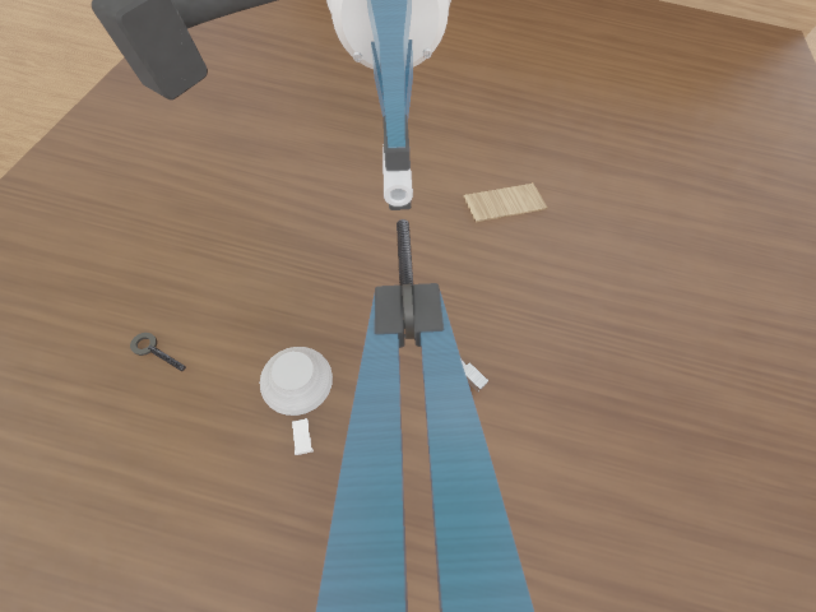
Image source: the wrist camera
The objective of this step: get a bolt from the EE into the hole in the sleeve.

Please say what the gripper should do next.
Shift the bolt 1 mm to the left and 14 mm nearer to the camera. Then guide it straight in.
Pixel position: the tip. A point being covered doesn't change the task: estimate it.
x=402, y=223
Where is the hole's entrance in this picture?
x=398, y=195
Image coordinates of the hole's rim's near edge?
x=397, y=189
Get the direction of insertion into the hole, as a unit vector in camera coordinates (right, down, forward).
[-0.05, -0.85, 0.52]
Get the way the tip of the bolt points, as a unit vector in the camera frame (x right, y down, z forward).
[-0.05, -0.85, 0.53]
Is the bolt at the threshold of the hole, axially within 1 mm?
Yes
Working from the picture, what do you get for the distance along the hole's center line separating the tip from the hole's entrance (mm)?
0 mm
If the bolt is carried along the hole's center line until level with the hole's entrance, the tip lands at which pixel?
x=402, y=223
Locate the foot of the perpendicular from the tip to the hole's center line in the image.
x=398, y=196
